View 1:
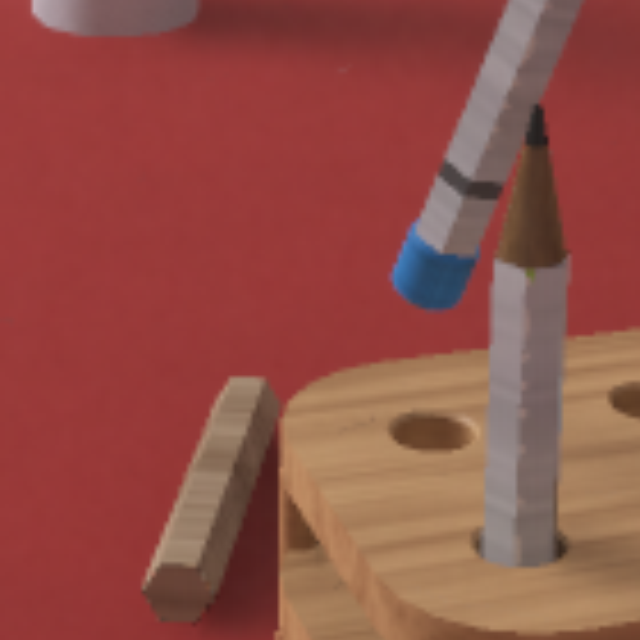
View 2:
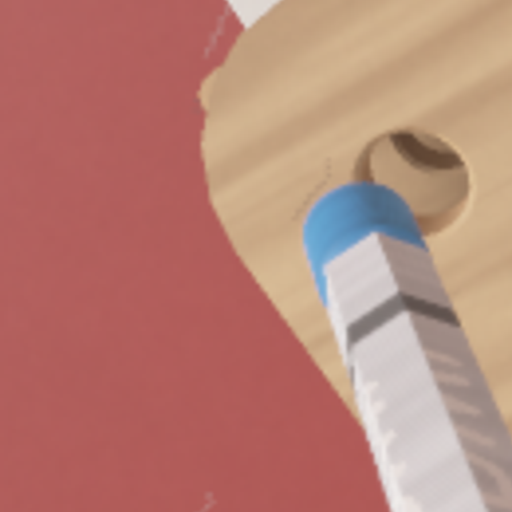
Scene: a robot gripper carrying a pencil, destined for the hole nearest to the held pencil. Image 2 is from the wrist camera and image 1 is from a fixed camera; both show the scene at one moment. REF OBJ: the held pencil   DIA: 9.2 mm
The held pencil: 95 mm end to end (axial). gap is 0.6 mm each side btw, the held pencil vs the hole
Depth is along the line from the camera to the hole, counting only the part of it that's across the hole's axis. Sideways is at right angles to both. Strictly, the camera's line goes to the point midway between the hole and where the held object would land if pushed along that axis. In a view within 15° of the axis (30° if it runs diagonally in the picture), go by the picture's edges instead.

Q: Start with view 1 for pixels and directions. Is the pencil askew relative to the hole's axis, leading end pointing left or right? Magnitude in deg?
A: Left, 17 degrees
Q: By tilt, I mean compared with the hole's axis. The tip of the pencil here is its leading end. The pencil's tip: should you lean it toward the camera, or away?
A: toward
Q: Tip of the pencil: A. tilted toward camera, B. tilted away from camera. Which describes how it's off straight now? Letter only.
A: B
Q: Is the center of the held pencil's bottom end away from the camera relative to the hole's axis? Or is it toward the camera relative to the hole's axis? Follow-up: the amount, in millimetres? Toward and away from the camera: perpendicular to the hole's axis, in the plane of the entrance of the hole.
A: Away, 2.6 mm
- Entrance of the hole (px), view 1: [433, 430]
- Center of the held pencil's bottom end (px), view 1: [424, 291]
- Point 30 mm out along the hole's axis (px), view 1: [440, 211]
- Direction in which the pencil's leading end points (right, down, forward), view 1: [-0.33, 0.82, 0.48]
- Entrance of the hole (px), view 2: [413, 186]
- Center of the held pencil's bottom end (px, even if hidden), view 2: [357, 226]
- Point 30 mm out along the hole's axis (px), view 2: [359, 306]
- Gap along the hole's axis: 18.0 mm
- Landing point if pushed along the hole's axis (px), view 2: [389, 163]
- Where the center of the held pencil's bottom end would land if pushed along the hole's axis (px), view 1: [420, 420]
